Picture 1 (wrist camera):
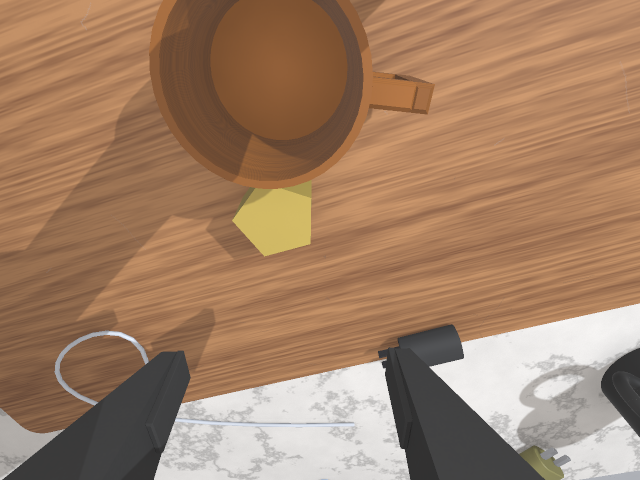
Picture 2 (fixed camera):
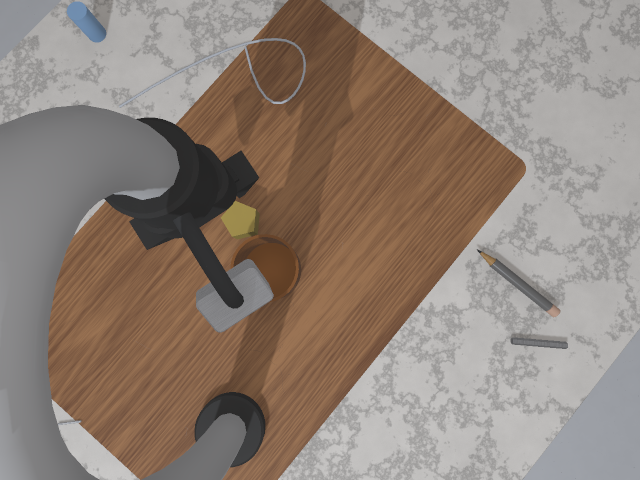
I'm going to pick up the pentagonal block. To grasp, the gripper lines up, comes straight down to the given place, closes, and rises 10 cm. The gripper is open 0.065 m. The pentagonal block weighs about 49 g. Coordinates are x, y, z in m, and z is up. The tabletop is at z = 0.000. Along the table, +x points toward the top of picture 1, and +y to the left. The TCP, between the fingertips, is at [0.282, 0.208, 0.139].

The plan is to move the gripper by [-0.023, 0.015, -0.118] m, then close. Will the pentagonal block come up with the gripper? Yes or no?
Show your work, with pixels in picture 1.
Open fingertips: [227, 245] and [327, 244]
Their height above the table: 0.021 m
Way in: clear.
The fingers overlap it by 0.015 m from their tips.
They meet a corner or a slope.
That's too steep for friction to hold.
Answer: No

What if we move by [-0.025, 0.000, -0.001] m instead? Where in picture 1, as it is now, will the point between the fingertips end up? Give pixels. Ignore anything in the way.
[290, 408]

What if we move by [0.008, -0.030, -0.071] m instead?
[356, 237]
